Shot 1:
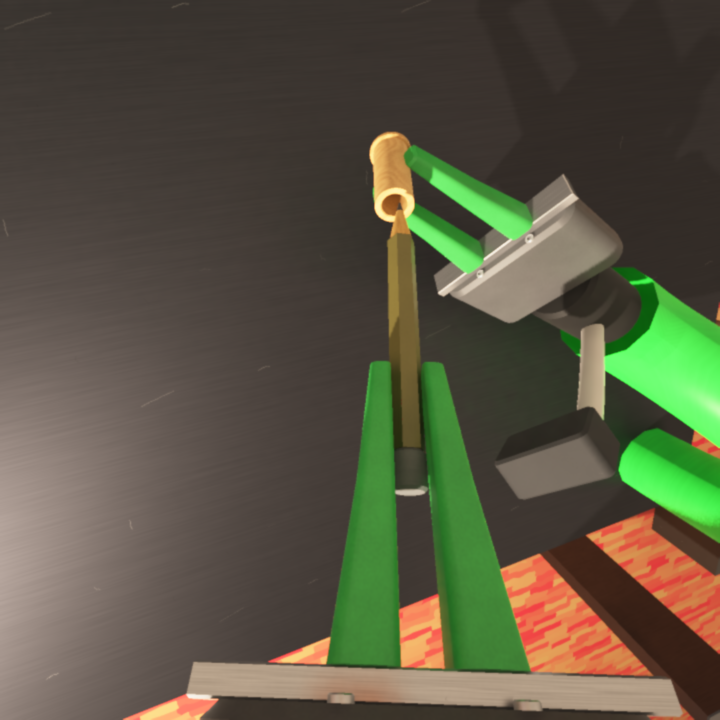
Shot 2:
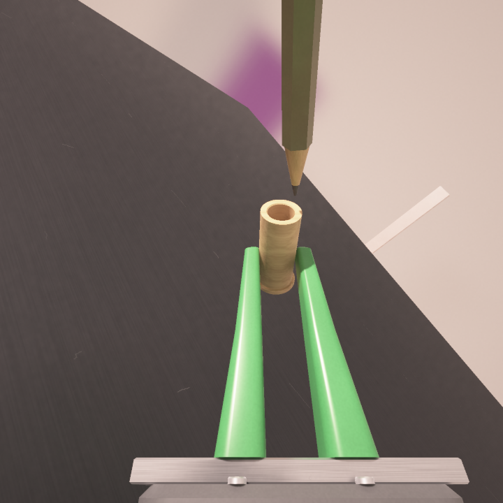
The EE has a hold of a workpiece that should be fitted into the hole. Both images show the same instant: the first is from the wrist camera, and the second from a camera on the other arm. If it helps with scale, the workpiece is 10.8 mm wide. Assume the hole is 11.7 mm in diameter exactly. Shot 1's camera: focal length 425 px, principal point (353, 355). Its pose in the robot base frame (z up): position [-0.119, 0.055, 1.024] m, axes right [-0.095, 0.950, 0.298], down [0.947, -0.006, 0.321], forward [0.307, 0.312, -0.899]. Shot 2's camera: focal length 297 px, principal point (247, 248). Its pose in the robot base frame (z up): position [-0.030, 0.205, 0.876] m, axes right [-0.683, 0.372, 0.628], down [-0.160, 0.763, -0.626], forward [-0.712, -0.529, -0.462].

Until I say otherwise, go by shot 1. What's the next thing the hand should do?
Tilt the workpiece's back end 2.1° to the right and 4.9° toward the viewer, pivoting on its leading end. Move the workpiece 0.22 cm to the left and 0.55 cm away from the viewer. Then guide it straight in.

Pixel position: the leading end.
(399, 203)

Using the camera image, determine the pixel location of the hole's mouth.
(394, 205)

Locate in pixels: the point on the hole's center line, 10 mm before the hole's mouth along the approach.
(395, 219)

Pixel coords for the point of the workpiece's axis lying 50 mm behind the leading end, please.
(402, 297)

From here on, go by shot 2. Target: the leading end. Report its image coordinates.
(295, 195)

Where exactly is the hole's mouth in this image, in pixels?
(281, 211)

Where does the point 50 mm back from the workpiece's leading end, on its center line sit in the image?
(300, 53)

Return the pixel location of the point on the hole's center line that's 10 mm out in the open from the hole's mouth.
(283, 191)

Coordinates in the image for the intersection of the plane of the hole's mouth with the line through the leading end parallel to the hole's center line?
(293, 208)

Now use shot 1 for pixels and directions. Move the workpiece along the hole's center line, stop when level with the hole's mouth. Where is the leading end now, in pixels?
(398, 194)

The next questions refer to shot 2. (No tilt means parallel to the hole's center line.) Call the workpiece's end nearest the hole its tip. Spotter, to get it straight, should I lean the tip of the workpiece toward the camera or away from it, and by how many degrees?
Toward the camera, 2.9°

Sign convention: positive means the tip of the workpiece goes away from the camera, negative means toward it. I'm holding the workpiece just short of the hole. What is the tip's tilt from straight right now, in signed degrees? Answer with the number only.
2.9
